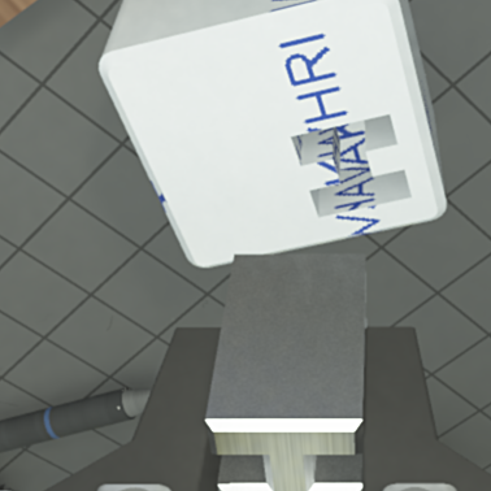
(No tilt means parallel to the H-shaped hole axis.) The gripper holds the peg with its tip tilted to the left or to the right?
The tip is tilted to the right.

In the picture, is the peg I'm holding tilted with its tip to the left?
No

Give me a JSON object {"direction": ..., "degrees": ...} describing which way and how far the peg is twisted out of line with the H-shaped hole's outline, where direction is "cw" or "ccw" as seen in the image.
{"direction": "cw", "degrees": 13}

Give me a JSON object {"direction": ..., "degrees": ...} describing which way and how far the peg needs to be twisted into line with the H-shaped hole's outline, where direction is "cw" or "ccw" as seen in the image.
{"direction": "ccw", "degrees": 13}

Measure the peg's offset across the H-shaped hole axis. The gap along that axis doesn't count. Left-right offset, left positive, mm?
7 mm

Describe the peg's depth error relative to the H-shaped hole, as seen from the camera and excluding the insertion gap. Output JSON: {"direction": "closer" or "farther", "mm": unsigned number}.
{"direction": "closer", "mm": 7}
